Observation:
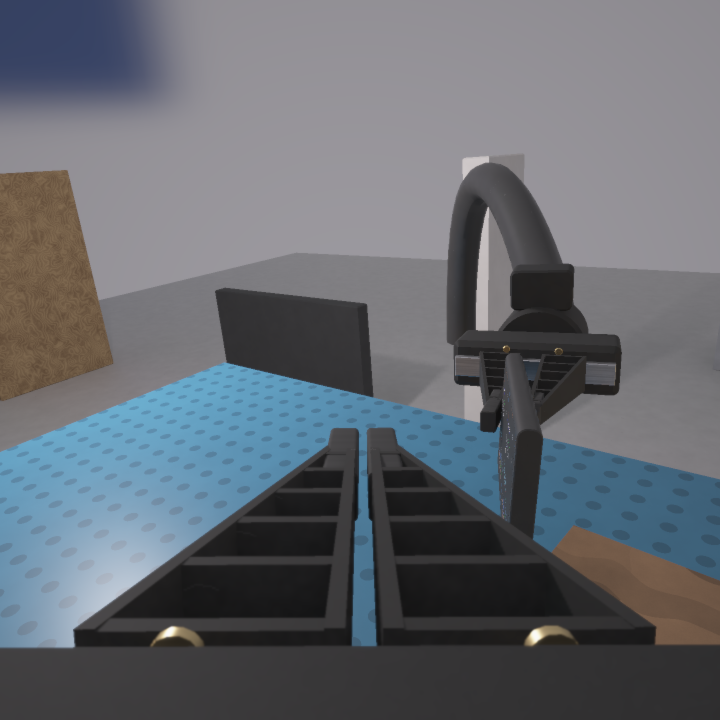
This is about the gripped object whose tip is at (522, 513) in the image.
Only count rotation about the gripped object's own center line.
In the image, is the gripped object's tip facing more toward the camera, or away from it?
Toward

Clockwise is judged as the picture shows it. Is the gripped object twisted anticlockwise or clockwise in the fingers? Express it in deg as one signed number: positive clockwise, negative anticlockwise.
3

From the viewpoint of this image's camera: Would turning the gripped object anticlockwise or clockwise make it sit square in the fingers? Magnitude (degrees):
Anticlockwise, 3°

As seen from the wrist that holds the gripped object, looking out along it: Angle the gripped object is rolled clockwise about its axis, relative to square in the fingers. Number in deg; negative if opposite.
-3

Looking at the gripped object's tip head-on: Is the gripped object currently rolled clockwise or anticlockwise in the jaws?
Clockwise
